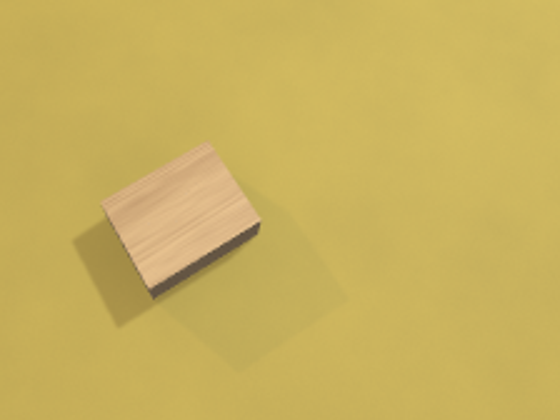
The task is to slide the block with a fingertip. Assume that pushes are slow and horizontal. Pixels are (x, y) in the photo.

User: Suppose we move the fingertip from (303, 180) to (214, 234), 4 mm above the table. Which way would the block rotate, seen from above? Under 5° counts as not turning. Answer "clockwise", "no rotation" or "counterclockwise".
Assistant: clockwise
